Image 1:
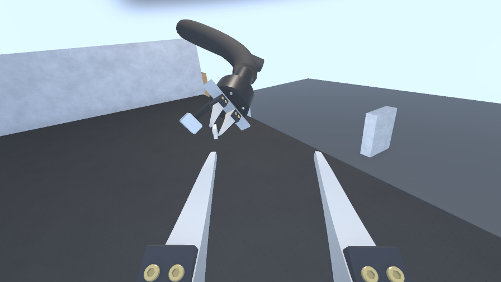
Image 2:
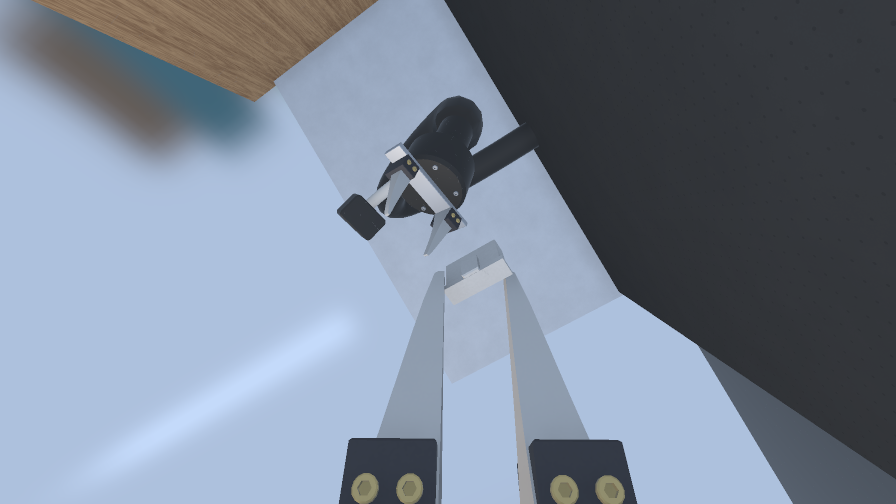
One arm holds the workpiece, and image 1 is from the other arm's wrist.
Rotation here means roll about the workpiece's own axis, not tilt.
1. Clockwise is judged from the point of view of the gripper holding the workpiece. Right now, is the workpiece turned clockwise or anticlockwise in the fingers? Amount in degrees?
31.5° anticlockwise
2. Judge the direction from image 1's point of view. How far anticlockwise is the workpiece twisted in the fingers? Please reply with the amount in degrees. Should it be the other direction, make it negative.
-31.5
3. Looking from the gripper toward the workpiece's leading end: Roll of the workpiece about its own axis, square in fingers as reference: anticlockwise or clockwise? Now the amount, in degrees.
31.5° anticlockwise
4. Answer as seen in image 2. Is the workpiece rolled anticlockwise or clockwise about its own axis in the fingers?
Anticlockwise
